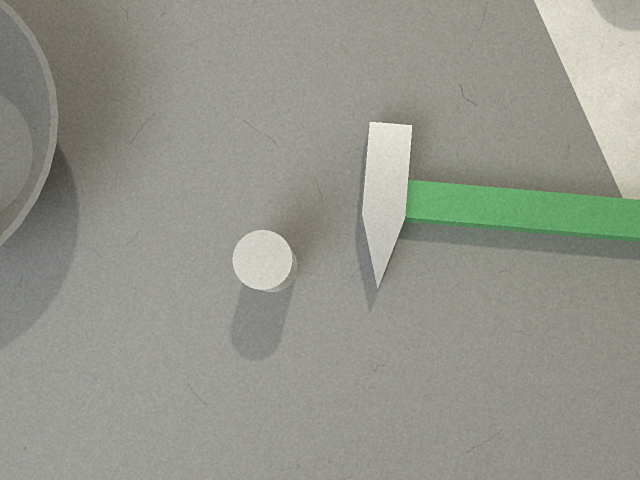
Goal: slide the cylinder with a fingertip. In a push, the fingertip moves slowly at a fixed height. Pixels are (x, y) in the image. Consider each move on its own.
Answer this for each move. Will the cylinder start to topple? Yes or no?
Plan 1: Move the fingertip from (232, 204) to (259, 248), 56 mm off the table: Yes
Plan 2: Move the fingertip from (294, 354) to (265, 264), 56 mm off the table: Yes
